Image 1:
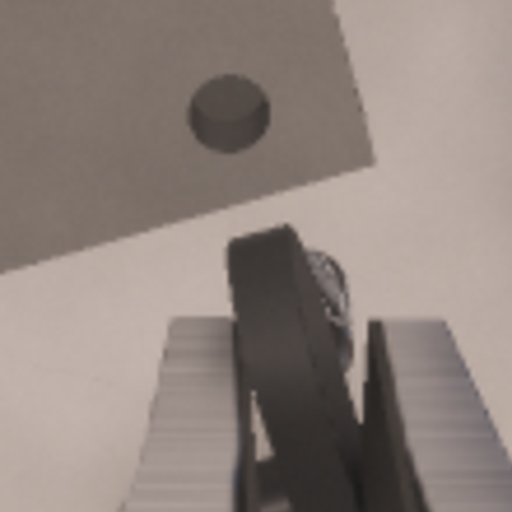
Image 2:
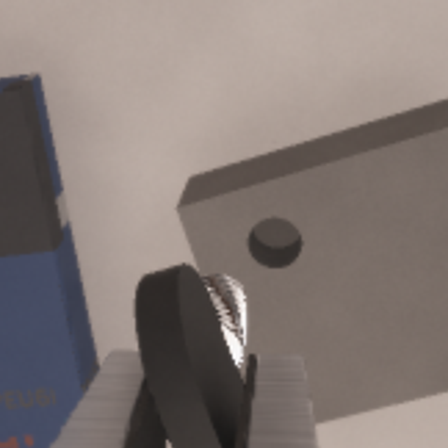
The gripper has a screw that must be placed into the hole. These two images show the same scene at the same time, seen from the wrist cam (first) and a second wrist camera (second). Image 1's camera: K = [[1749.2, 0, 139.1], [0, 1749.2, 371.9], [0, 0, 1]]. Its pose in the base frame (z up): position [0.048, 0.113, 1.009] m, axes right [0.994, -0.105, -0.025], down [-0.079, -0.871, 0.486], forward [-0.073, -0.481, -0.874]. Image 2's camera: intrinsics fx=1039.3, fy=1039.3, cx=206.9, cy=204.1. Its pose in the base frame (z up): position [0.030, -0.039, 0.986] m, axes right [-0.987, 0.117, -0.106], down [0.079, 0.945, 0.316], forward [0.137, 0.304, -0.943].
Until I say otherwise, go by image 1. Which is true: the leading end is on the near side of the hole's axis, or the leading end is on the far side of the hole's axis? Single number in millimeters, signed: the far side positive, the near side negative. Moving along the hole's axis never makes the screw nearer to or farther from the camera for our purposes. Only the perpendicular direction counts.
5.9
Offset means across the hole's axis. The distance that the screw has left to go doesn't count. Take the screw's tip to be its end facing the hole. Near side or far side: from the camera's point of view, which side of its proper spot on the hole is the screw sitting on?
Far side
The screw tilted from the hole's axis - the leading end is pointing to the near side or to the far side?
far side
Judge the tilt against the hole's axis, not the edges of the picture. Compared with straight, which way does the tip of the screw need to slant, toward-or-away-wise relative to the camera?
Toward the camera
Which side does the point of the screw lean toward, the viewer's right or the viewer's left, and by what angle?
The viewer's right, 2°
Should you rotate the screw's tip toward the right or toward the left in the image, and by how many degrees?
Toward the left, 2°
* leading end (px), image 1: [303, 286]
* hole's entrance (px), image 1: [229, 114]
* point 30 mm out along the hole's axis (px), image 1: [234, 207]
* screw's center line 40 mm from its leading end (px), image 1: [313, 466]
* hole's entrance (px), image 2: [274, 243]
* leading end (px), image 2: [216, 300]
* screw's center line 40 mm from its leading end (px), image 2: [196, 443]
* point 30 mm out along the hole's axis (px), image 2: [267, 305]
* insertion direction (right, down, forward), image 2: [0.11, -0.32, 0.94]
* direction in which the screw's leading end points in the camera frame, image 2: [0.07, -0.35, 0.93]
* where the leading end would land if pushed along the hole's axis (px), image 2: [236, 218]
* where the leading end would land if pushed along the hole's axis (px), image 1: [286, 151]
